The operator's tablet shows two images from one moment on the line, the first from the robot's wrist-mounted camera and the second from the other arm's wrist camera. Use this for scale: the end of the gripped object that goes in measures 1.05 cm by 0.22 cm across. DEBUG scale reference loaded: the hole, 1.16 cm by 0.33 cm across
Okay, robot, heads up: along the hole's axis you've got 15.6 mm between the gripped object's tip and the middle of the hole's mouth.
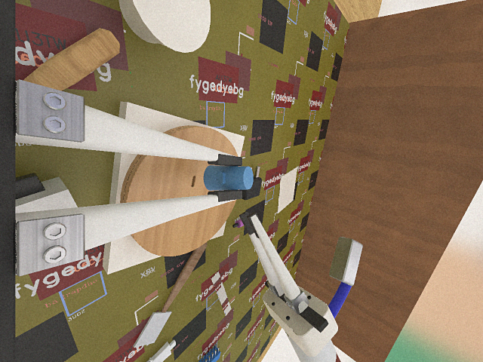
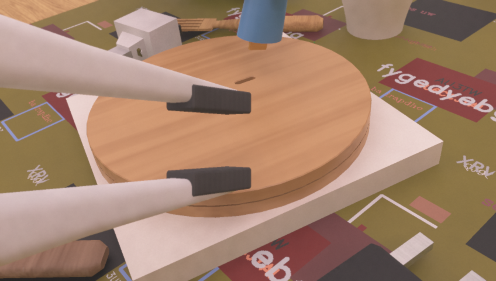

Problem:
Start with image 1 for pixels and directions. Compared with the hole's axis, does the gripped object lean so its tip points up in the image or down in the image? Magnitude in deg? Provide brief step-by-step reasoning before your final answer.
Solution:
Tip at (205, 177)
30 mm back along its center line: (229, 177)
If it were straight, that would be at (228, 187)
The difference has a component of 9.1 px up in the image
At about 1.15 px/mm, that's 9.1 / 1.15 = 7.9 mm
Its rear end leans asin(7.9 / 30) = 15° that way, so its tip points down in the image
=> 15° down
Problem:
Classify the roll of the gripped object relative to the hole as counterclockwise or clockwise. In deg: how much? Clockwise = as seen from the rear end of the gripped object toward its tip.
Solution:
0°
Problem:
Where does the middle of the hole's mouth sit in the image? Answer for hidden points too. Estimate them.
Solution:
(193, 181)
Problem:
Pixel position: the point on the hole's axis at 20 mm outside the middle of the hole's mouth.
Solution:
(206, 187)
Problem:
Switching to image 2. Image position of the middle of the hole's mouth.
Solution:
(245, 79)
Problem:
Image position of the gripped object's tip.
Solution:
(257, 49)
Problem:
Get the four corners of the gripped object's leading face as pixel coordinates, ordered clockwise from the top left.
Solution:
(247, 48), (264, 48), (266, 49), (249, 50)
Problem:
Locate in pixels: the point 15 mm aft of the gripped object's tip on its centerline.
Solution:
(262, 20)
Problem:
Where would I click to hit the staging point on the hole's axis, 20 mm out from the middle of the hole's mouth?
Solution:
(241, 45)
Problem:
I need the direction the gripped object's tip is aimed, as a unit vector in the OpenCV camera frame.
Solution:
[-0.16, 0.84, 0.52]
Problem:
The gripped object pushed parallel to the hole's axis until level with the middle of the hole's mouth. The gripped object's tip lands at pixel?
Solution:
(259, 76)
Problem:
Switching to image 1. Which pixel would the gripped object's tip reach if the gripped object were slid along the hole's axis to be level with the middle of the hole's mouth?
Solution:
(195, 173)
